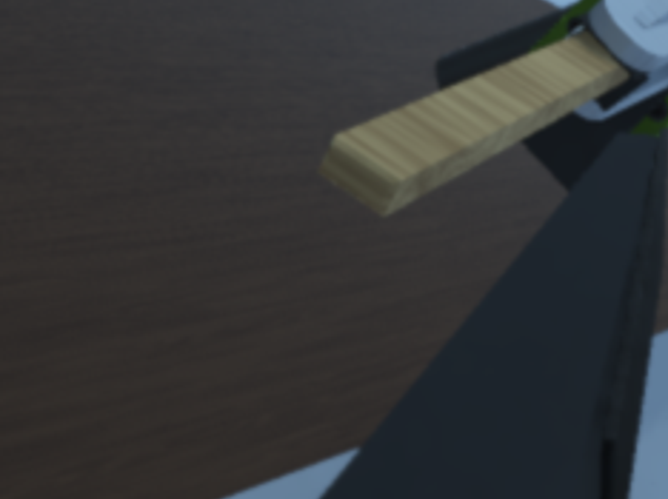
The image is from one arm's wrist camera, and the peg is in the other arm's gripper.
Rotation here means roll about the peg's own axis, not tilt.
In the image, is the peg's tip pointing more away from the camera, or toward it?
toward
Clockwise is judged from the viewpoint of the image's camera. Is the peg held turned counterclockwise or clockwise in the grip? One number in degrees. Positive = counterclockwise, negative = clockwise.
16
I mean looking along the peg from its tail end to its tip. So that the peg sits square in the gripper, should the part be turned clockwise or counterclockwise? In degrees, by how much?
counterclockwise, 16 degrees
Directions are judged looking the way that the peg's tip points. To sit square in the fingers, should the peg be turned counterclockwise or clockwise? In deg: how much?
counterclockwise, 16 degrees
